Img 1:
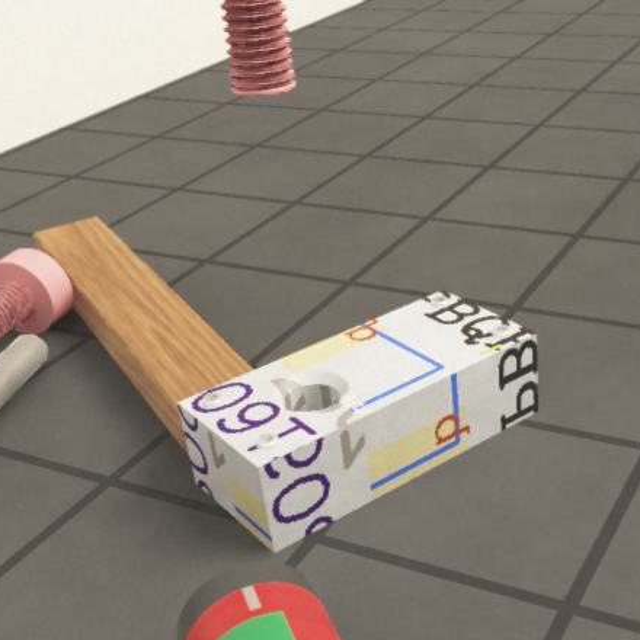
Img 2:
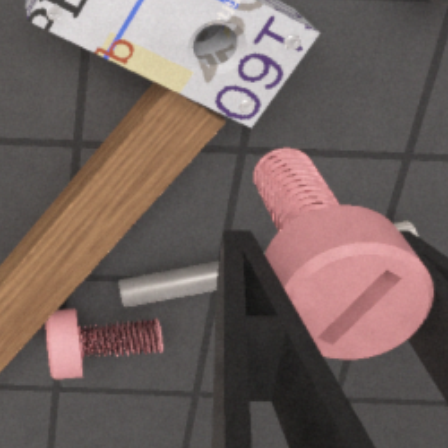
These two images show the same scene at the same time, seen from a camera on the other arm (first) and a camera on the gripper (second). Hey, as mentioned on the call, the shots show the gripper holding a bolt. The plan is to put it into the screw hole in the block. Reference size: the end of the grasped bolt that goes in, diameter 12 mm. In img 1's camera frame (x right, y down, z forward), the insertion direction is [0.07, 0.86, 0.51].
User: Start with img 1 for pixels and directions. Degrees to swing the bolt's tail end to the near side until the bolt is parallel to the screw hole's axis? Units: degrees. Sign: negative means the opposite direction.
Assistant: 2

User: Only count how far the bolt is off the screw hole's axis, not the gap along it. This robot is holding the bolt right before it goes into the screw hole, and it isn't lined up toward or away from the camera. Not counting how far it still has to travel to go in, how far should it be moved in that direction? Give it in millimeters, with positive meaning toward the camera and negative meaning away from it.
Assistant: +2.9 mm

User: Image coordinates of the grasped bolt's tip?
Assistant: [264, 89]

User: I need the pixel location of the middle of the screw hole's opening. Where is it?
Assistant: [310, 391]

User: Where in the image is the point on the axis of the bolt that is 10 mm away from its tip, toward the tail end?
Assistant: [256, 32]

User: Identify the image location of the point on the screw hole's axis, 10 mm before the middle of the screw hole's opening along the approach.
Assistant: [304, 349]

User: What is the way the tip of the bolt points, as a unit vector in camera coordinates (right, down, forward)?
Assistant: [0.06, 0.87, 0.48]

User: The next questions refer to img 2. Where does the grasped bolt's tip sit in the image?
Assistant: [282, 172]

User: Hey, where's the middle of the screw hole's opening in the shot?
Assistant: [217, 47]

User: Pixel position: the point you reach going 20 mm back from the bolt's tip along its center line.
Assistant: [316, 232]

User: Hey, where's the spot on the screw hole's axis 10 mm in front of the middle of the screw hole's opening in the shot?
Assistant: [226, 61]

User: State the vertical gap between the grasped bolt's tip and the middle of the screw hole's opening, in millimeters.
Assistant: 62.8

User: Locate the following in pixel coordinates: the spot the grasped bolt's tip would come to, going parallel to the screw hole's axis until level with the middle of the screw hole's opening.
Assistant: [207, 53]

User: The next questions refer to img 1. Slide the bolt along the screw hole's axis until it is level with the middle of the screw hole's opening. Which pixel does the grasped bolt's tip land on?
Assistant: [308, 384]

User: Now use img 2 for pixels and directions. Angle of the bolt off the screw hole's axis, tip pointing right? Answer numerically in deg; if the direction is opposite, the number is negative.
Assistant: 2

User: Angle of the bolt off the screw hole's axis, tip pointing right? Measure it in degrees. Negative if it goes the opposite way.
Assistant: 2
